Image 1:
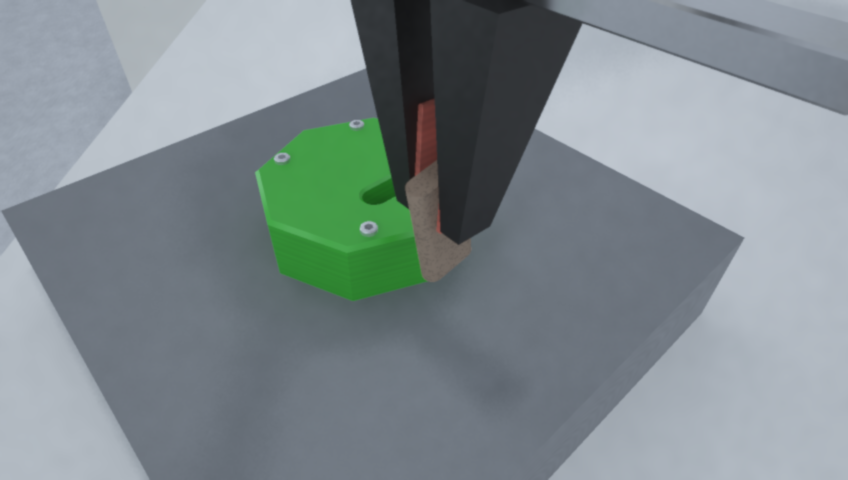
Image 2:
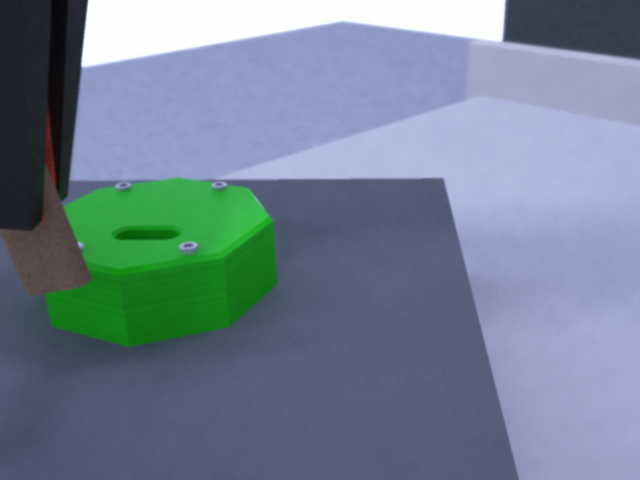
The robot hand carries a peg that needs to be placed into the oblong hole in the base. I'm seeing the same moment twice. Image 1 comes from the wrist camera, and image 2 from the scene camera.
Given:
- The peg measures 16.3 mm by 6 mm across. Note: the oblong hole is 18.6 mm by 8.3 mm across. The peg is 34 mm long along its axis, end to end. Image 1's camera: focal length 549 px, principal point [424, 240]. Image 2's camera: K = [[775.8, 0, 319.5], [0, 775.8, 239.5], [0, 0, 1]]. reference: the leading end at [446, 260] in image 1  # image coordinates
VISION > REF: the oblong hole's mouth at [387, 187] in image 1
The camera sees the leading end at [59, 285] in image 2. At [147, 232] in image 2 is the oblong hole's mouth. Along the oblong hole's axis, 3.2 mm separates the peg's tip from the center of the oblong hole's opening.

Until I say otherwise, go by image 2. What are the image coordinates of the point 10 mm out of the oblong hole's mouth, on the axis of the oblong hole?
[142, 200]
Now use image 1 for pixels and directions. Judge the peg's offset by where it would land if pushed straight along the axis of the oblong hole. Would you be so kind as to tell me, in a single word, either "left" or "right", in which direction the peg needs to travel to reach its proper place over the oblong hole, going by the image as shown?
left
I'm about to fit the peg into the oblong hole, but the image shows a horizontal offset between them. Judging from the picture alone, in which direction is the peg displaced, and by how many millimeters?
Right, 17.3 mm.
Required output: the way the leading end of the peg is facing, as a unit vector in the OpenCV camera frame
[0.10, 0.60, 0.79]
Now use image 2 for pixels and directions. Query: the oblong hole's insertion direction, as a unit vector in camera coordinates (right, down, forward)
[0.03, 0.91, 0.41]
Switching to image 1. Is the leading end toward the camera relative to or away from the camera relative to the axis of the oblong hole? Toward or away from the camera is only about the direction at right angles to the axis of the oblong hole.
Toward
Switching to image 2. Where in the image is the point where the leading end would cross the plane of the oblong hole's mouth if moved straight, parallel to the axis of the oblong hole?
[61, 297]
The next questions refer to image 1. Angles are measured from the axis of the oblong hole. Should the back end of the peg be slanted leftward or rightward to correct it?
It should be slanted rightward.
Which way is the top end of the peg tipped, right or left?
It's tipped left.
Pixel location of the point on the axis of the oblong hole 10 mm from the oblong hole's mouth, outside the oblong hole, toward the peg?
[386, 162]
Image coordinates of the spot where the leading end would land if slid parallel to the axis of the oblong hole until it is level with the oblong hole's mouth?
[446, 268]
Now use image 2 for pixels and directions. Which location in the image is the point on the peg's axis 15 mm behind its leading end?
[35, 230]
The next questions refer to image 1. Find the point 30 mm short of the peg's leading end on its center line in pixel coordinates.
[437, 185]
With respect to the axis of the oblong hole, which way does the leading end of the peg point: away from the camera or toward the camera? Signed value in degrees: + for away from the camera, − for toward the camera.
9
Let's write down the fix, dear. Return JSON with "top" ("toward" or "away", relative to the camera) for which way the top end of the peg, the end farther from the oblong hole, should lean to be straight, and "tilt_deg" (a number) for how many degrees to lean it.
{"top": "away", "tilt_deg": 9}
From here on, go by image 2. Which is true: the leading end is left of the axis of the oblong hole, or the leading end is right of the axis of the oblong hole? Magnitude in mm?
Left, 23.8 mm
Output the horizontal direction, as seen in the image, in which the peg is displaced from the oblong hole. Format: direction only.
left
